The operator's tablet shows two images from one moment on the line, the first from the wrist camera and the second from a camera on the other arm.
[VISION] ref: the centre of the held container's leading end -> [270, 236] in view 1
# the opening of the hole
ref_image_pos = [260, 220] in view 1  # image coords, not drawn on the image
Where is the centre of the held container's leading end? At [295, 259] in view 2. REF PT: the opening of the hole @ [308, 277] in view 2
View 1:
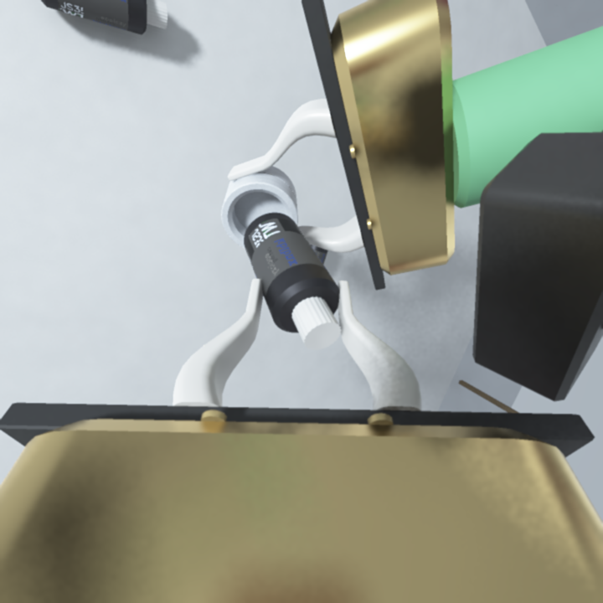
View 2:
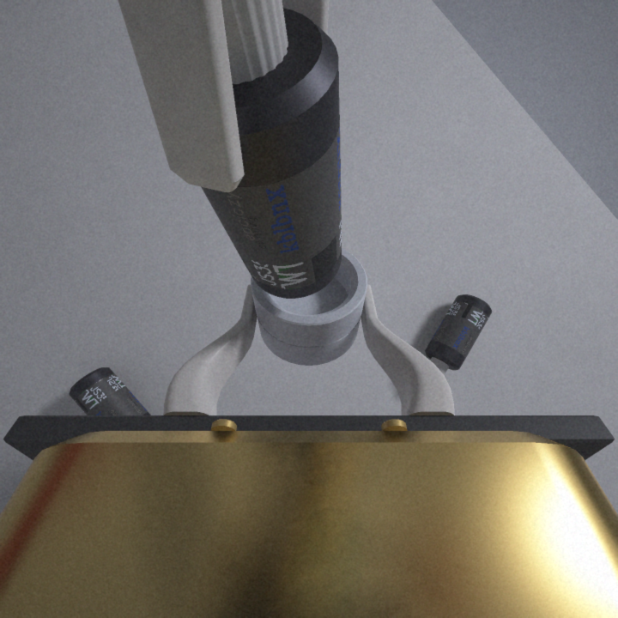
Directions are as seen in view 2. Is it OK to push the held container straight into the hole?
Not yet. Tilt the held container's rear end 6° to the right and 16° further from the camera, pivoting on its leading end. Move the held container 3.8 mm to the right and 4.0 mm further from the camera. Then guide it straight in.
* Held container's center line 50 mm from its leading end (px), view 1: [309, 310]
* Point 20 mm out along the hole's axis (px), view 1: [257, 243]
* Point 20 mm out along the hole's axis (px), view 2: [308, 223]
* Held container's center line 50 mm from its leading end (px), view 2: [240, 56]
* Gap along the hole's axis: 11.1 mm
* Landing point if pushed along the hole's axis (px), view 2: [296, 287]
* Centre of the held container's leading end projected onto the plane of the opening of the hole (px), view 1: [271, 224]
